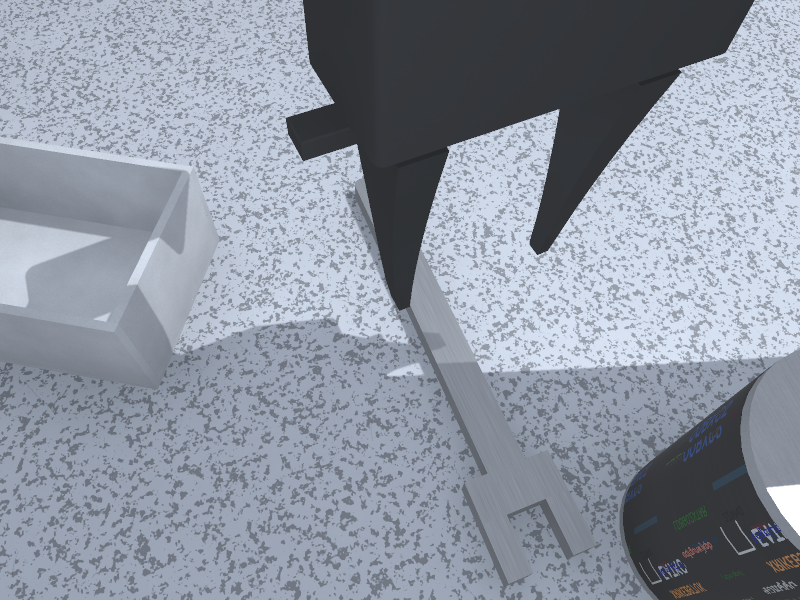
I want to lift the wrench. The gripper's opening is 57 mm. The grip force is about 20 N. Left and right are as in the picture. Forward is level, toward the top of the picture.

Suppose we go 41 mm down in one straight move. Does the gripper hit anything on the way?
No
